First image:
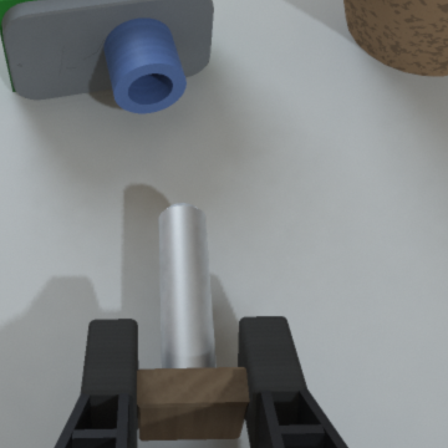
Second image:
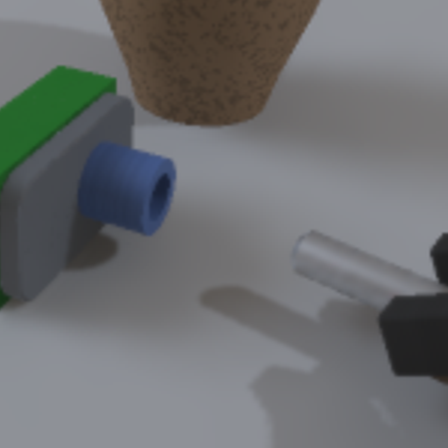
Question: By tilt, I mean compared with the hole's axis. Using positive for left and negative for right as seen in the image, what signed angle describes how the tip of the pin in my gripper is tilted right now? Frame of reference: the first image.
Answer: -11°
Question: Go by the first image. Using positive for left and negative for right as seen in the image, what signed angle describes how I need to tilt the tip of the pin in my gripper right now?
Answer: 11°
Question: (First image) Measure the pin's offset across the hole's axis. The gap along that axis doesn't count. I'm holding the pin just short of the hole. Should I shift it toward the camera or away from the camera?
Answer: I should shift it toward the camera.
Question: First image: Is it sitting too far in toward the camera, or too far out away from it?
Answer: Too far out away from it
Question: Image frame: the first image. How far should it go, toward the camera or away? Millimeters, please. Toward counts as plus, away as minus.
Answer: +2.8 mm
